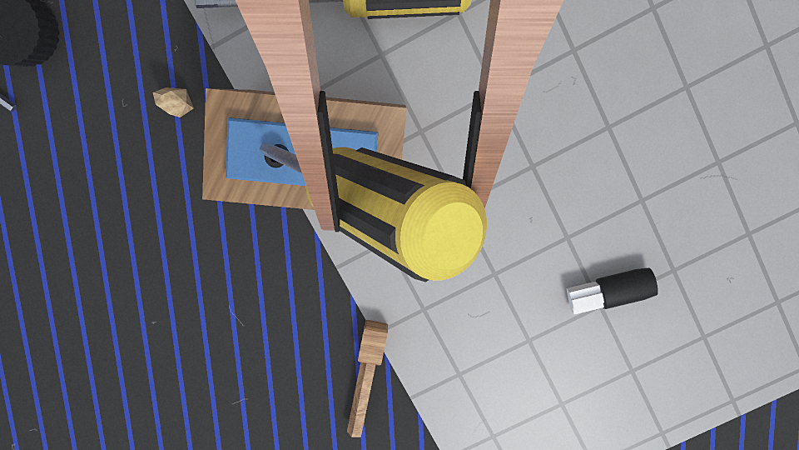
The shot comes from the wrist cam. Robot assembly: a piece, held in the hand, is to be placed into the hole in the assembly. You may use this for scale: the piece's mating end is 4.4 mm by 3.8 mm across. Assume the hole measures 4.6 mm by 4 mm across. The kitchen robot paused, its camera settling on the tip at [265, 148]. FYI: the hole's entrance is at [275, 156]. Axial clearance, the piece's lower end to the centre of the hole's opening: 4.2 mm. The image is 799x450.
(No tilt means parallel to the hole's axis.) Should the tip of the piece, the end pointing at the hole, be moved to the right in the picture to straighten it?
Yes

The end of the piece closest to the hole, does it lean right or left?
It leans left.

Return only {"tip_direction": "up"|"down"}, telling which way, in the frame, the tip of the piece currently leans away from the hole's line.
{"tip_direction": "up"}

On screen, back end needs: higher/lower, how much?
Higher, 3.0°

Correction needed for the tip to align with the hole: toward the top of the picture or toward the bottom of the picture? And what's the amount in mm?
Down, 3.3 mm

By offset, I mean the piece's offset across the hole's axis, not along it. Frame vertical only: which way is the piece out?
Toward the top

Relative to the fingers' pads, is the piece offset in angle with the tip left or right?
Left

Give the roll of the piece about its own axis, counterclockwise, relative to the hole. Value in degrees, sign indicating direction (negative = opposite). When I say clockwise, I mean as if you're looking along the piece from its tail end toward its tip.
5.4

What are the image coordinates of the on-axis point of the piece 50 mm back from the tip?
[315, 171]

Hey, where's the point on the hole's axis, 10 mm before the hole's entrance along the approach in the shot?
[269, 159]

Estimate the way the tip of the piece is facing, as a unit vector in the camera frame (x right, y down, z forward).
[-0.46, -0.23, 0.86]

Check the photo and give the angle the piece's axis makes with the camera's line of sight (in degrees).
17.0°

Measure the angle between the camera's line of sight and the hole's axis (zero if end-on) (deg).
12.7°

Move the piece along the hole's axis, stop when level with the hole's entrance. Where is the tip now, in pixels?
[267, 147]
